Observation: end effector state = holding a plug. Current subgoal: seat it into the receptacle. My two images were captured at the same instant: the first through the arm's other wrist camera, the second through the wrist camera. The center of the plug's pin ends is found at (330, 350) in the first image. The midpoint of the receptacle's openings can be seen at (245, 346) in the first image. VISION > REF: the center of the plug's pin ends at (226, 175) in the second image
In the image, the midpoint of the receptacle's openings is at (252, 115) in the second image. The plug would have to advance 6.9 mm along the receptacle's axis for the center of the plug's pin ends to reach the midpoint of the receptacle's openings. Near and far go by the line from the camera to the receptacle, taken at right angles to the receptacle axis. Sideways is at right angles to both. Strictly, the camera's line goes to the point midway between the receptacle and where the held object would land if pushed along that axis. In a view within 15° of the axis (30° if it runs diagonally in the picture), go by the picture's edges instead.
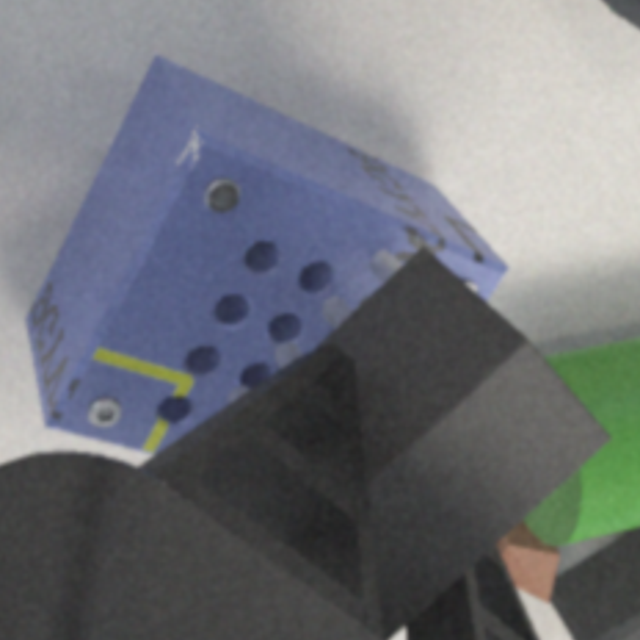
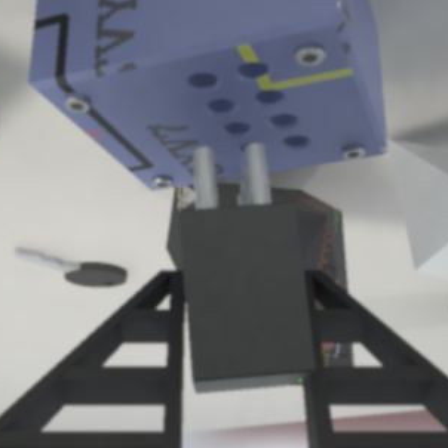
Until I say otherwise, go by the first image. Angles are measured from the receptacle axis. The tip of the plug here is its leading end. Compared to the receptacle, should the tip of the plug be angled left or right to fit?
Right.
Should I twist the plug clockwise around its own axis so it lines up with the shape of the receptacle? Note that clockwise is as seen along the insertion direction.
No
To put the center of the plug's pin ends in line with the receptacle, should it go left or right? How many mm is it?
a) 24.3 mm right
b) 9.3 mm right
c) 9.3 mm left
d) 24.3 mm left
c
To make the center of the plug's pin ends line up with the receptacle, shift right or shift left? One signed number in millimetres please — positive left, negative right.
+9.3
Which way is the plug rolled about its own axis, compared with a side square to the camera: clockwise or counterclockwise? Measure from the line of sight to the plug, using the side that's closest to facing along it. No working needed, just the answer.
Counterclockwise
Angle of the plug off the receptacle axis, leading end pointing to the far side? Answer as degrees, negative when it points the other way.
+6
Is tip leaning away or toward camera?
away
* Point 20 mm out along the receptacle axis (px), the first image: (289, 440)
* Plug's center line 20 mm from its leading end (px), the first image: (389, 429)
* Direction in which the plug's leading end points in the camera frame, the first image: [-0.32, -0.43, 0.84]
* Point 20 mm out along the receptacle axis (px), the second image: (255, 229)
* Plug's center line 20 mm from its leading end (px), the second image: (238, 289)
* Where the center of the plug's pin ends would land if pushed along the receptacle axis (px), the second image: (226, 139)
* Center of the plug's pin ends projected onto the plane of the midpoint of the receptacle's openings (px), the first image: (313, 321)
